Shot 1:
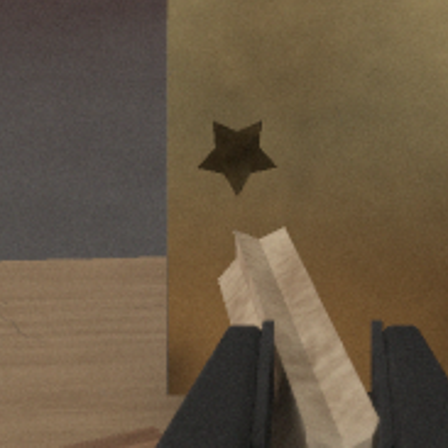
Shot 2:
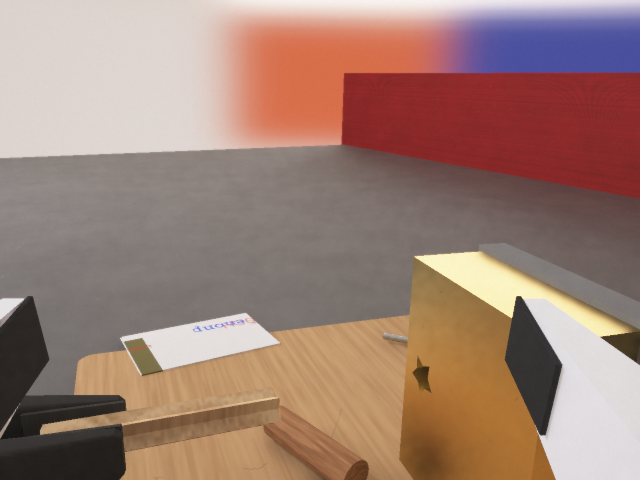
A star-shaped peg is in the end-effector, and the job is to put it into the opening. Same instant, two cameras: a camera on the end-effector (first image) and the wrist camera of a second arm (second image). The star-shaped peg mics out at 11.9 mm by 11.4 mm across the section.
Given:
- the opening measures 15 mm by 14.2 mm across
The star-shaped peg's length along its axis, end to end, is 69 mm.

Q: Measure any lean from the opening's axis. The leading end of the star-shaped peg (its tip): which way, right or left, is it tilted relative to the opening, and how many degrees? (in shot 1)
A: Left, 7°
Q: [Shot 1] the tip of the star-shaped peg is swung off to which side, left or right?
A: left
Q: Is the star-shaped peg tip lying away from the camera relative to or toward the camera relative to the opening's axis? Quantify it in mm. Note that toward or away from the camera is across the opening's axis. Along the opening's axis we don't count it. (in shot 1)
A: Away, 0.3 mm
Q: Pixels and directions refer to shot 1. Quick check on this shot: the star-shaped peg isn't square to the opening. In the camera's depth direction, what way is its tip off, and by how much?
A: Away from the camera, 3°
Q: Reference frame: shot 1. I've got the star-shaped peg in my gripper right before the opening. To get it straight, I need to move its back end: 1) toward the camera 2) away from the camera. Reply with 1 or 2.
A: 2
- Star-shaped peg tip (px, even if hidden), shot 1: [258, 262]
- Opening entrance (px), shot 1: [237, 154]
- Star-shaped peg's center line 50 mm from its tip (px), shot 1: [312, 399]
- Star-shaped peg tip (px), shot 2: [276, 405]
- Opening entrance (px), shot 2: [422, 376]
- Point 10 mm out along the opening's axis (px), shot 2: [396, 380]
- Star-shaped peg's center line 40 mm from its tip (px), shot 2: [150, 428]
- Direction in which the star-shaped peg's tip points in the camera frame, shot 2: [0.91, -0.05, 0.42]
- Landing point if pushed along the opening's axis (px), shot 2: [427, 383]
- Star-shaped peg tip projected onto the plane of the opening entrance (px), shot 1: [259, 156]
